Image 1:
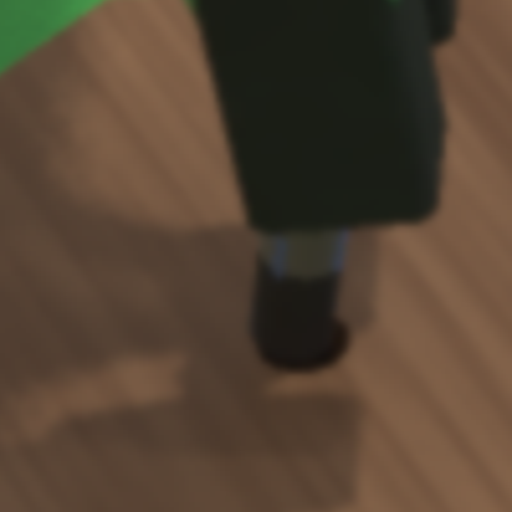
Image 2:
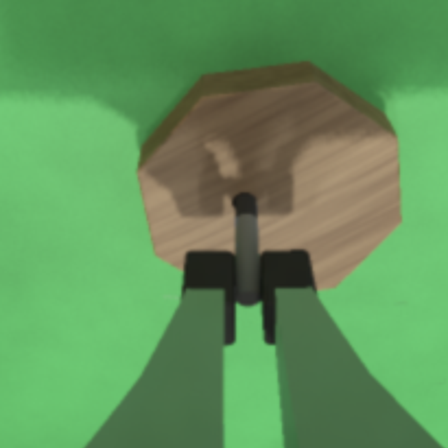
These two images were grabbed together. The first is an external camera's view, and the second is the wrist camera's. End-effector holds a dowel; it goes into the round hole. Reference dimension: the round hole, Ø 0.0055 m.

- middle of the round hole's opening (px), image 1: (303, 342)
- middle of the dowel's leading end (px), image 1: (290, 331)
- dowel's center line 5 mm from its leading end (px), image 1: (298, 267)
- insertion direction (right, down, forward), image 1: [0.00, 0.67, 0.74]
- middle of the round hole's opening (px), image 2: (244, 202)
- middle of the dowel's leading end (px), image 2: (245, 201)
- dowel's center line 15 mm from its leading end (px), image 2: (247, 250)
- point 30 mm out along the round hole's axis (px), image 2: (251, 288)
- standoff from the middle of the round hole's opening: 0.6 mm
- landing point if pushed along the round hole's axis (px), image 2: (245, 199)
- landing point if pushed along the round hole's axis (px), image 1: (291, 339)
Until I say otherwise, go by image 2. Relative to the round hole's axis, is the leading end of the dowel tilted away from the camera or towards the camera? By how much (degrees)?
10° towards
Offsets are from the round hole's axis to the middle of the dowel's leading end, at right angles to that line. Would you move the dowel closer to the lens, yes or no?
No
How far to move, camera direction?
0.7 mm away from the camera.
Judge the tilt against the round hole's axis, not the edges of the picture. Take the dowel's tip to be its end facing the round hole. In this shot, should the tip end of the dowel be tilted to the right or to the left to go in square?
It should be tilted to the left.
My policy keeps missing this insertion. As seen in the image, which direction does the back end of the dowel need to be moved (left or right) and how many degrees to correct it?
Right, 2 degrees
